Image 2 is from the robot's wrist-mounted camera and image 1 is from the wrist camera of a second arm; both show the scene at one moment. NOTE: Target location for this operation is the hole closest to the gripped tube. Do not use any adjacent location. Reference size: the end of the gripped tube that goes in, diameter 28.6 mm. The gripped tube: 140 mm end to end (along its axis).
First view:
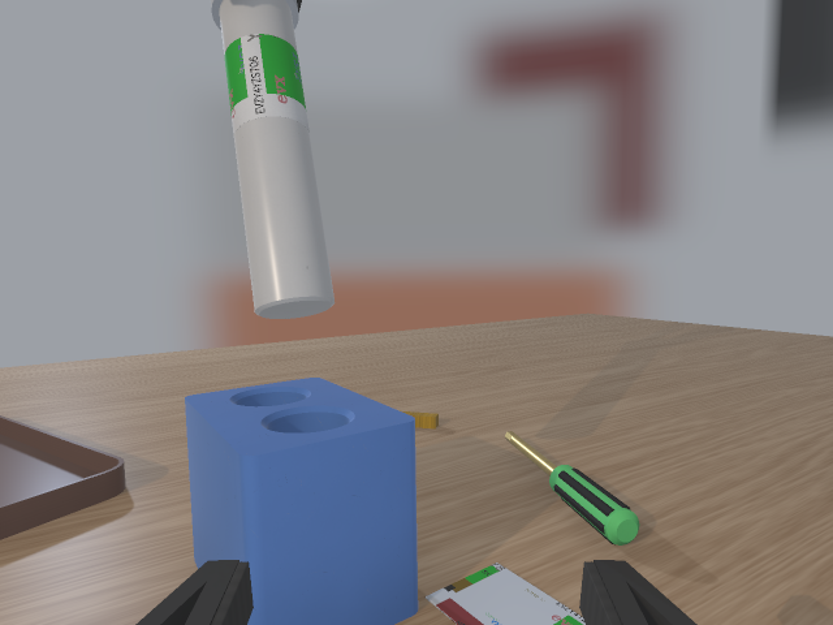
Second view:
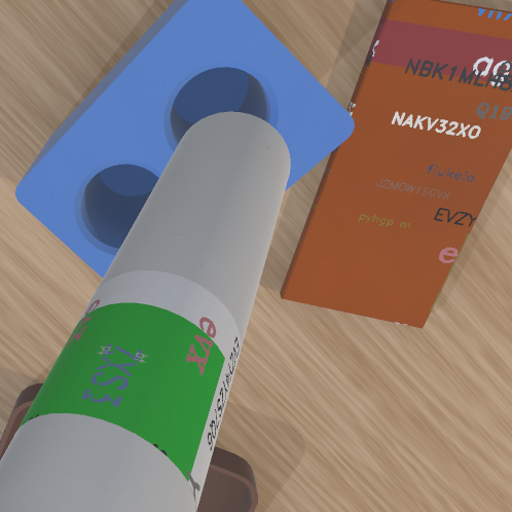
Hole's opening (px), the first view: (308, 418)
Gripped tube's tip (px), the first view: (295, 310)
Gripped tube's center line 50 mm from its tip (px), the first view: (278, 183)
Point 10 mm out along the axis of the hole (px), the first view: (307, 391)
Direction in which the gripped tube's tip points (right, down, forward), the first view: [0.17, 0.97, -0.19]
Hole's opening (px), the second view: (220, 118)
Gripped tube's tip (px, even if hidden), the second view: (231, 162)
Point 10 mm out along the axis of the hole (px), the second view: (222, 125)
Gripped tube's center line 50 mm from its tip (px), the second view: (185, 273)
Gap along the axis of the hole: 40 mm
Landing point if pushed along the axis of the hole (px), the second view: (220, 129)
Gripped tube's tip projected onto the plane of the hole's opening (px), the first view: (300, 418)

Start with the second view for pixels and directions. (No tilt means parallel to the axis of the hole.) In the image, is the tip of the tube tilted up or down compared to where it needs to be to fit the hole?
up

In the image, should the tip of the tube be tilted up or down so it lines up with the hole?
down

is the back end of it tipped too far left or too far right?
left

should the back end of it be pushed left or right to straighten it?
right

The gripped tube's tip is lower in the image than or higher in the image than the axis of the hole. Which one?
Lower

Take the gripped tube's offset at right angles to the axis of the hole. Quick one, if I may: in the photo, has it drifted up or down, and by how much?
Down, 3 mm

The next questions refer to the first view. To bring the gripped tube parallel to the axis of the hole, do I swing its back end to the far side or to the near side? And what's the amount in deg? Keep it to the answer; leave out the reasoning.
Near side, 18°

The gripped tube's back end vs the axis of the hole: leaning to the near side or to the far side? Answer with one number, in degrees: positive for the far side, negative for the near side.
18
